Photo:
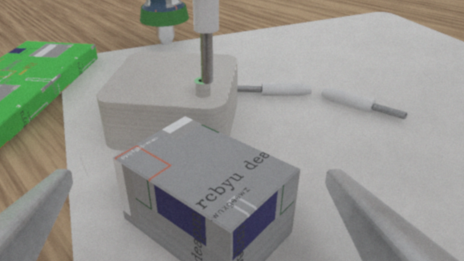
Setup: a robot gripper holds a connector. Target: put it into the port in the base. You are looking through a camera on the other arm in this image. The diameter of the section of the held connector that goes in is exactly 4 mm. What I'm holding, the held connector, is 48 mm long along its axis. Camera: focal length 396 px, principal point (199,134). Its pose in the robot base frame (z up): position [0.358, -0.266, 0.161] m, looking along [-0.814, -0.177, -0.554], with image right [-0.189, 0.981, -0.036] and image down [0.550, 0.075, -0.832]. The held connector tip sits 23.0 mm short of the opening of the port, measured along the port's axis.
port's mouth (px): (202,80)
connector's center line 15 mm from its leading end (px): (206,38)
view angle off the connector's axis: 65°
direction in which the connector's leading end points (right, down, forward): [0.03, 0.84, 0.54]
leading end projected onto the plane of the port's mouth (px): (208,139)

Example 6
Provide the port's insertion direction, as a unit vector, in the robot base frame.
[0.00, 0.00, -1.00]

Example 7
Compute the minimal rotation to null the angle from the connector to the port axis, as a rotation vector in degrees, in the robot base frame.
[0, 1, 0]

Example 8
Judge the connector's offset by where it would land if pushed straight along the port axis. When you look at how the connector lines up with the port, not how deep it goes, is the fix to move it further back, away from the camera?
Yes

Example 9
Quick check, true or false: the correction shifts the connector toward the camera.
False

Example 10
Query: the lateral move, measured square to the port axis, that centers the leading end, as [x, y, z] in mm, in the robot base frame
[-47.9, -11.2, 0.0]

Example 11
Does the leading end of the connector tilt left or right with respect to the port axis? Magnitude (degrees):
0°
